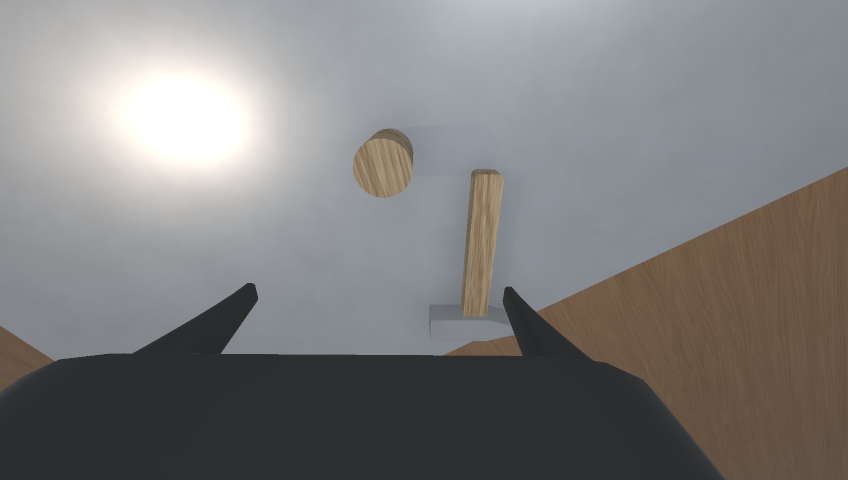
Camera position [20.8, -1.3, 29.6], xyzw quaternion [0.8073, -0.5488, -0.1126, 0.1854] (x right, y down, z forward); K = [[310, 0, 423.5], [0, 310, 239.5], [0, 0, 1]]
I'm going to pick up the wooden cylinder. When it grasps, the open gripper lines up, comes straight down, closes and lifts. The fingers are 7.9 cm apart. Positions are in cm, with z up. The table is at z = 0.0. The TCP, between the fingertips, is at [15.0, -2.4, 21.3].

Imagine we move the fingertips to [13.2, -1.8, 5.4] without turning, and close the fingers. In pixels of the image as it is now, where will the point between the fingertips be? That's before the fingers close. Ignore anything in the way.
[387, 195]

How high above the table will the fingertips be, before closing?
5.4 cm

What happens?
A finger catches its edge, and pushes it aside.

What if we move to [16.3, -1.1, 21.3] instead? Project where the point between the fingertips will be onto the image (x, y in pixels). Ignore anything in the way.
[354, 246]

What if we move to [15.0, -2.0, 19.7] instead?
[376, 263]

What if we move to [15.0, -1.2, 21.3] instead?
[347, 282]

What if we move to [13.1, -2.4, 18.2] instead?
[374, 287]

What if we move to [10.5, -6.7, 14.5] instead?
[437, 307]

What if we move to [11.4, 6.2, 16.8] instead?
[184, 239]

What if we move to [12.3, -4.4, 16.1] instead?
[412, 287]

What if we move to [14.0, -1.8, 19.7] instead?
[364, 285]
